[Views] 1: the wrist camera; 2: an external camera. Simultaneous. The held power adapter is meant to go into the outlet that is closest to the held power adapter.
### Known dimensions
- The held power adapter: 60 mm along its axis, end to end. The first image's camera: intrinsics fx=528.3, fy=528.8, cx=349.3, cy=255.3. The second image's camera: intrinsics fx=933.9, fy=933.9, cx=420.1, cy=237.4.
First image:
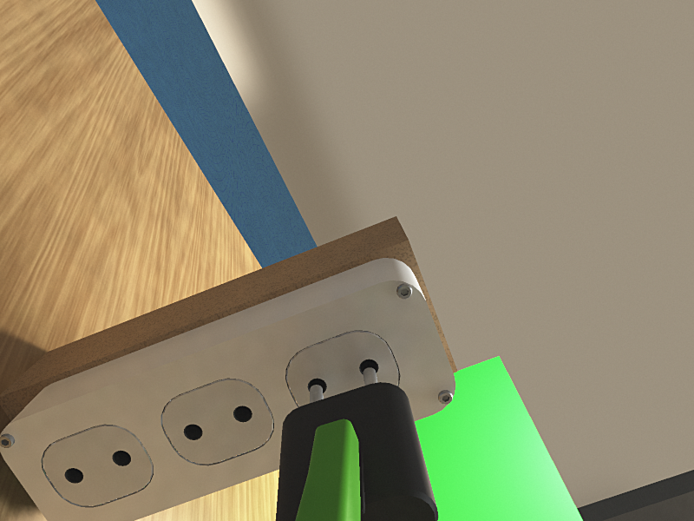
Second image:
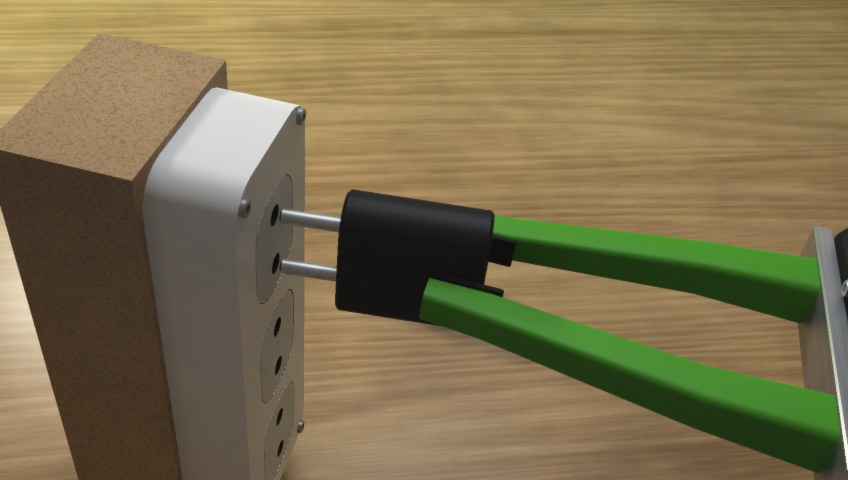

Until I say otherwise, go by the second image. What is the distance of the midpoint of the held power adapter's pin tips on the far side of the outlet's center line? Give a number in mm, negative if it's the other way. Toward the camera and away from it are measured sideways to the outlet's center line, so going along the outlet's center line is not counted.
0.4
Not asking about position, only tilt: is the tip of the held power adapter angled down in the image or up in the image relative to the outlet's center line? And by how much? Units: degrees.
down, 5°
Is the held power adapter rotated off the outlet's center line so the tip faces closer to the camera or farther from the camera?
closer
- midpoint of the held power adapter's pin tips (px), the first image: [342, 380]
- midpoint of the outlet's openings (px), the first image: [342, 377]
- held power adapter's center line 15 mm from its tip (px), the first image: [345, 409]
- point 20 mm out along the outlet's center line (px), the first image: [344, 410]
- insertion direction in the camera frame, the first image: [-0.03, -0.29, 0.96]
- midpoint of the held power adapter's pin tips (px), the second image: [280, 241]
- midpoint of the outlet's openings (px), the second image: [275, 239]
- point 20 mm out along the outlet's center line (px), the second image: [341, 255]
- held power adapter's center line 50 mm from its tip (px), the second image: [451, 267]
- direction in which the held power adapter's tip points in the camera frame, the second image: [-0.99, -0.15, 0.03]
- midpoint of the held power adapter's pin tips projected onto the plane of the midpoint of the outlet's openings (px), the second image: [275, 240]
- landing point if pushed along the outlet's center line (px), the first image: [342, 378]
